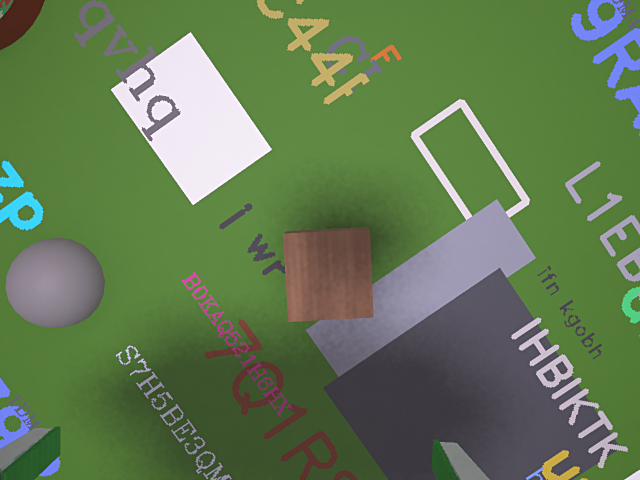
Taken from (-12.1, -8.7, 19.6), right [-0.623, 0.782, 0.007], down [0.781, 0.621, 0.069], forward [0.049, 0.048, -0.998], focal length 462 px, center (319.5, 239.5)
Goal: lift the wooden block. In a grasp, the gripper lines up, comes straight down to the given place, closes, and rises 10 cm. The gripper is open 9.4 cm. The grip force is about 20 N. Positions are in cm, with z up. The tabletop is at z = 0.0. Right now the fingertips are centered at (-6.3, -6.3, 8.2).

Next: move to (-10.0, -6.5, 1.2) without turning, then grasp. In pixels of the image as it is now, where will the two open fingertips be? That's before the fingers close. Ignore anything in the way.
(210, 279) and (444, 287)

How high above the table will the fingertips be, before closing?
1.2 cm

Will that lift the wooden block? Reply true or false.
true

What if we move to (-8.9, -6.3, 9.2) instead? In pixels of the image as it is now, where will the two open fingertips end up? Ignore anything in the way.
(104, 376) and (514, 390)

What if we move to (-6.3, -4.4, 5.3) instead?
(162, 430) and (455, 440)

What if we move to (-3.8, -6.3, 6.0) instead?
(52, 465) and (361, 476)

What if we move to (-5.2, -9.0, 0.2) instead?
(99, 327) and (320, 336)
